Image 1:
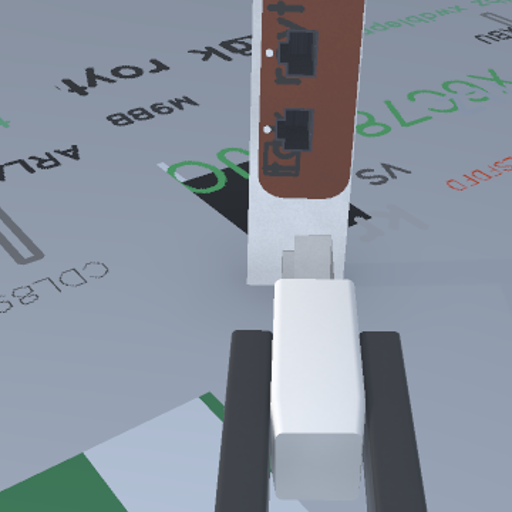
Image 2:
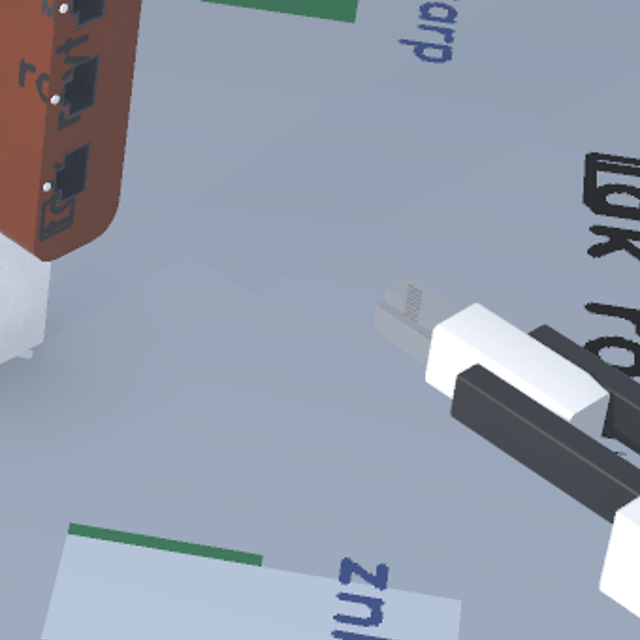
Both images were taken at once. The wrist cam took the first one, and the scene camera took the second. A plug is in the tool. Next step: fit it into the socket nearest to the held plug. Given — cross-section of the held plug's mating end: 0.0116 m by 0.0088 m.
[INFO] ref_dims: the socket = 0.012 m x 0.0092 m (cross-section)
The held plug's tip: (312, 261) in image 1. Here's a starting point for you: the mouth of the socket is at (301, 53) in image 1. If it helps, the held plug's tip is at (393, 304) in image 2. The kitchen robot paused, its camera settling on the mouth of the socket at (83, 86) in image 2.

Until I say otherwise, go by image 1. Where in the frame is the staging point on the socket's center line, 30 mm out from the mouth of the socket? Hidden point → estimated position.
(304, 100)
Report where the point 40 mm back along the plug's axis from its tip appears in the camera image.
(316, 418)
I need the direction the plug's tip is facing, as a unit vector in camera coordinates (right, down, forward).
[0.00, -0.49, 0.87]
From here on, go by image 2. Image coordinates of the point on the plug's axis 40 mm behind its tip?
(548, 405)
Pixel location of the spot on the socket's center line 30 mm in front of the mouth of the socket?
(183, 148)
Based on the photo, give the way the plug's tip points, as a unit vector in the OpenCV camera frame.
[-0.64, -0.51, 0.57]
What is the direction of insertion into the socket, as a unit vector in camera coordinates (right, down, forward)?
[-0.65, -0.50, 0.57]
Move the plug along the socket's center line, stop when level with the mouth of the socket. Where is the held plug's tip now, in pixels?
(82, 106)
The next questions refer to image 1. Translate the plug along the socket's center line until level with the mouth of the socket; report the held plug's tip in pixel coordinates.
(301, 72)
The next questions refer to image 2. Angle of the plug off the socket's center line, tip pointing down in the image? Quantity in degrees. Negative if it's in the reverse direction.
-1
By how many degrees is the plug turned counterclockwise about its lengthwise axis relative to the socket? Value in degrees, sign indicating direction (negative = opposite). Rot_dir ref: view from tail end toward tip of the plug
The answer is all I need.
2
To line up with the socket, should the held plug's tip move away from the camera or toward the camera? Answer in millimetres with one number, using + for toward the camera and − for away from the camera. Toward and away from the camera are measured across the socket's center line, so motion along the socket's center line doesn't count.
3.7
